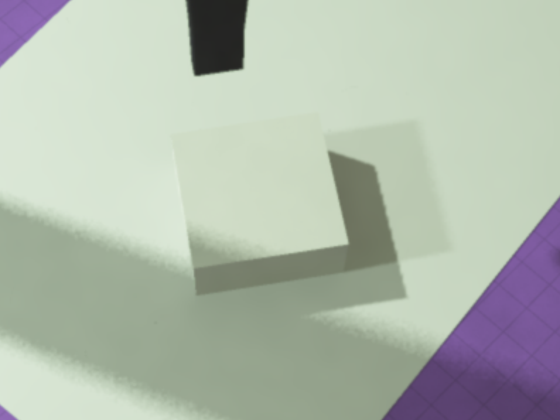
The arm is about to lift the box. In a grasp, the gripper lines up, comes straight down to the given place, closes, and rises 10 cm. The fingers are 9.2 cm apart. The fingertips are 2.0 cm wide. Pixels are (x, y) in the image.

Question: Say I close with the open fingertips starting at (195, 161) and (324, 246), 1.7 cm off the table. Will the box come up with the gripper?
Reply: No
